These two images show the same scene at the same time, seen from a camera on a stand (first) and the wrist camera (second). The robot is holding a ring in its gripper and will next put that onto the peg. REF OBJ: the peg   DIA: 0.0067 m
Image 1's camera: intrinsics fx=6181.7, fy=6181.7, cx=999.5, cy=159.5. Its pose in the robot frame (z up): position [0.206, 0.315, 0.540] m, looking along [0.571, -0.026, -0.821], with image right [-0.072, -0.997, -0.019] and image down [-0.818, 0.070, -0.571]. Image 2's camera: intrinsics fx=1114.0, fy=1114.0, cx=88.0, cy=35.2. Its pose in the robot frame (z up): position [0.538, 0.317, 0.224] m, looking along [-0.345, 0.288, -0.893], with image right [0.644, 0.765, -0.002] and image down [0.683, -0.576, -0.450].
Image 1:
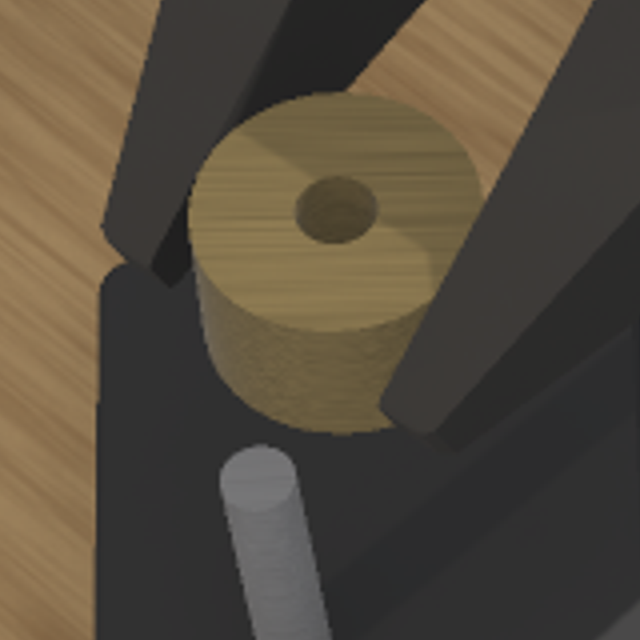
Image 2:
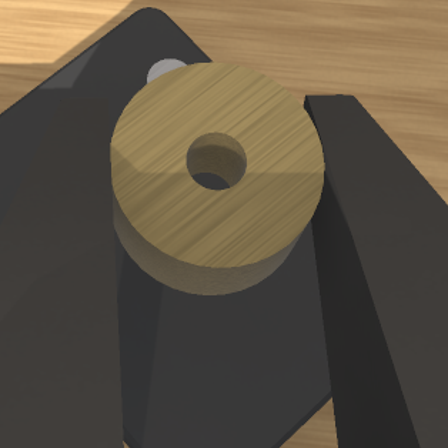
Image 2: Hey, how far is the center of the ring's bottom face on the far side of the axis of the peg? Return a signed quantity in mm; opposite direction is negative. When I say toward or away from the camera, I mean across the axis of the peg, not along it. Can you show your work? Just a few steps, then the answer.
Image 2: leading end at [206, 198], peg at [170, 80]
Image 1: leading end at [348, 315], peg at [257, 478]
Let g be the gap along the axis, d the offset away from image 2's camera, and s the offset to the right in image 2
s ≈ 8.0 mm
In image 2 it looks -14.7 mm out along the axis: 0.42 g + 0.91 d - 0.06 s = -14.7
In image 1 it looks 12.4 mm out along the axis: 0.54 g - 0.37 d + 0.75 s = 12.4
Solving: g = 0.9 mm, d = -16.0 mm
Final answer: -16.0

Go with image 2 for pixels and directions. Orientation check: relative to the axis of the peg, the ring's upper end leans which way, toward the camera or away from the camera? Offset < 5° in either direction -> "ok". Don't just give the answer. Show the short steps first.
Leading end at [206, 198]
10 mm back along its center line: [212, 176]
If it were straight, that would be at [213, 172]
The difference has a component of 3.3 px toward the camera
At about 7.6 px/mm, that's 3.3 / 7.6 = 0.4 mm
Its upper end leans asin(0.4 / 10) = 2° that way, so its leading end points away from the camera
Final answer: ok

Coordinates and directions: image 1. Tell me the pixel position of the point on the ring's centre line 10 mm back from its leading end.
[340, 250]

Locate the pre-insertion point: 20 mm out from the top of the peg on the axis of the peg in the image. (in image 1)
[230, 353]

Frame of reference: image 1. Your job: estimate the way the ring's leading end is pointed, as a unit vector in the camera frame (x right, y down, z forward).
[-0.02, 0.59, 0.81]

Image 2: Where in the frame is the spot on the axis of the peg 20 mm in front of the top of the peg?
[181, 13]

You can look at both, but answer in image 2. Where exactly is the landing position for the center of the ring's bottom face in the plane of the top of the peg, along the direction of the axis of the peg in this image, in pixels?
[205, 200]

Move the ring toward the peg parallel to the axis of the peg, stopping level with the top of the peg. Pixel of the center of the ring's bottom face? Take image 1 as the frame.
[349, 319]

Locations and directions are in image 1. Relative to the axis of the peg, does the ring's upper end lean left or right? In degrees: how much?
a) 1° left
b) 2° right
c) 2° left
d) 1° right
b
